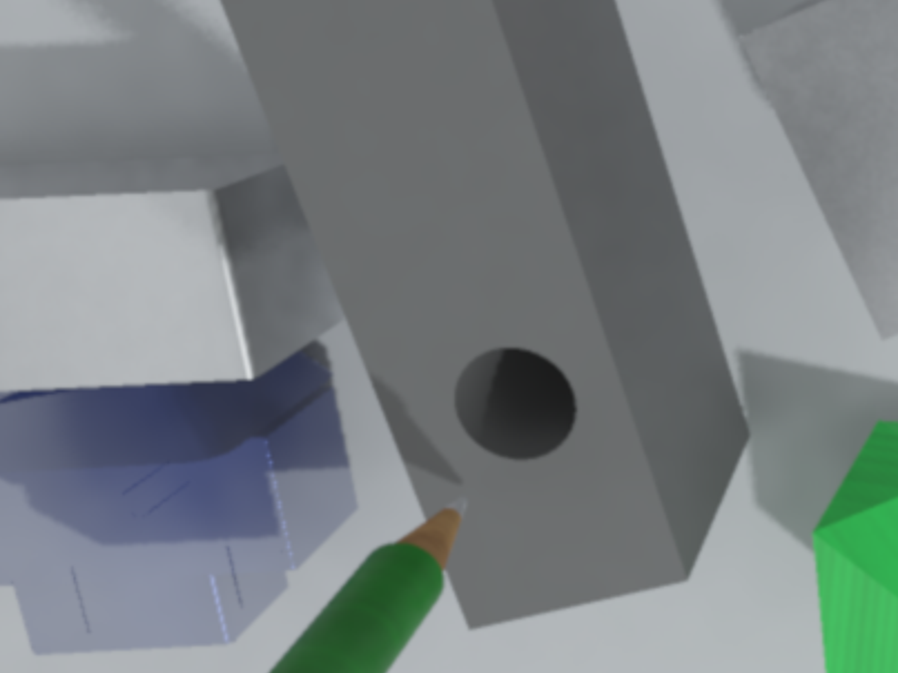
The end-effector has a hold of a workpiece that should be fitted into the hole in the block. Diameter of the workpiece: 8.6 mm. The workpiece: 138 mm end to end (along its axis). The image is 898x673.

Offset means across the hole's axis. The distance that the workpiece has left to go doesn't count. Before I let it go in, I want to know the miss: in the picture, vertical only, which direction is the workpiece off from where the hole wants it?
Down
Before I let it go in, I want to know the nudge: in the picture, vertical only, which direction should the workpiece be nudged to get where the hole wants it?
Up
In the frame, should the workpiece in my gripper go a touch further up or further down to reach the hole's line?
up
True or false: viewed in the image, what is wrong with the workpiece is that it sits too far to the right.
False
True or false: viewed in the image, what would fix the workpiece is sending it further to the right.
True
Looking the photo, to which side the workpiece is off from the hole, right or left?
Left
